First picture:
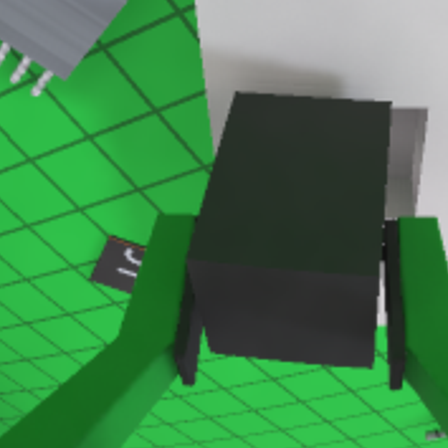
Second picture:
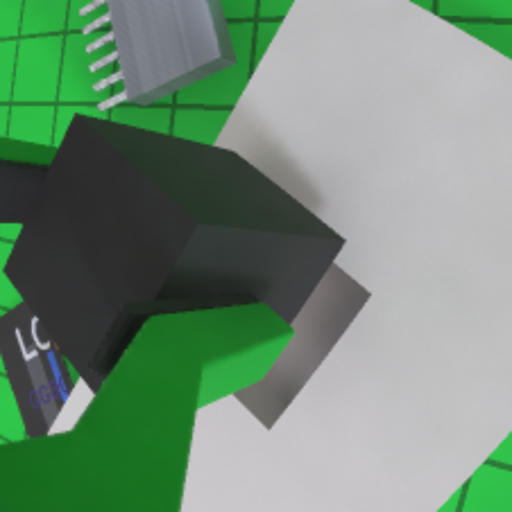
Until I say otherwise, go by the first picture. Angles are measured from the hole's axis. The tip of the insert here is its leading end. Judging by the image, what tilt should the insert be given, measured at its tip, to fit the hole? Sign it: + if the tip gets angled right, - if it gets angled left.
-5°

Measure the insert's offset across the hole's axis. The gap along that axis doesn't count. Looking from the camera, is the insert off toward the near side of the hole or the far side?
Near side

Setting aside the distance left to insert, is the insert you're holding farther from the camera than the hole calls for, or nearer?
Nearer

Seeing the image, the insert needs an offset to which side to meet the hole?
The right

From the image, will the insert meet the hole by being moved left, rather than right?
No
